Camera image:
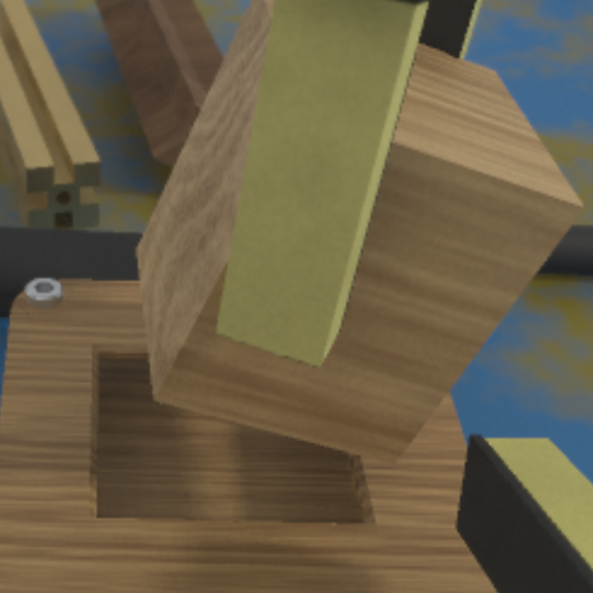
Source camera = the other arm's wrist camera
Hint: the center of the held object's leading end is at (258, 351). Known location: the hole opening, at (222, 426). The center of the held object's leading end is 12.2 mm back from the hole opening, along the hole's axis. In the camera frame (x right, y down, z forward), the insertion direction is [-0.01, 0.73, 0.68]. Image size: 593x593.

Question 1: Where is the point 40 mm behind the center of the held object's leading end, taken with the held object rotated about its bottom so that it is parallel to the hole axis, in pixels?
(297, 90)
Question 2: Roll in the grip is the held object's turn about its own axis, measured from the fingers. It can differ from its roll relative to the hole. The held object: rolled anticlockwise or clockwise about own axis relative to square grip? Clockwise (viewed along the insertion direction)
anticlockwise
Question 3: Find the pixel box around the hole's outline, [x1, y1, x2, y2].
[96, 347, 367, 519]
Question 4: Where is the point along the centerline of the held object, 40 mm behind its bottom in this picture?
(401, 107)
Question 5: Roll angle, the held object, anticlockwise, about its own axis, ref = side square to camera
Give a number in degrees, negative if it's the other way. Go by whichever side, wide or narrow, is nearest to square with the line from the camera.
25
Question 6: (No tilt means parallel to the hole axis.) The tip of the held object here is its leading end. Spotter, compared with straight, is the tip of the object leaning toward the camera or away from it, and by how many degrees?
Toward the camera, 4°
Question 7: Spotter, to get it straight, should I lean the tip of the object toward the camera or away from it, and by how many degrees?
Away from the camera, 4°
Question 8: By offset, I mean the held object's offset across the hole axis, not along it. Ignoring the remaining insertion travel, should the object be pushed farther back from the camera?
No.
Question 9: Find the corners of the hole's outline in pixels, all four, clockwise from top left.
(98, 347), (330, 352), (367, 519), (96, 512)
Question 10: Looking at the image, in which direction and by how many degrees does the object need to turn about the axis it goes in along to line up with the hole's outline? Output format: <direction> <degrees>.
clockwise 3
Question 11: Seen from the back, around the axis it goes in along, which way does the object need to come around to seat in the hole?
Clockwise
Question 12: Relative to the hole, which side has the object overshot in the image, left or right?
Right
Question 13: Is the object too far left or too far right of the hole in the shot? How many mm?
Right, 4 mm
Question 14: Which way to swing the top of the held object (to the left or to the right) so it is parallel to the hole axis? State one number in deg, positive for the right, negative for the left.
-19
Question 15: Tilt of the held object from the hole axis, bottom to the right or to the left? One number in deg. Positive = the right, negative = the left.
-19
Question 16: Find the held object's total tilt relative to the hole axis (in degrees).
19°
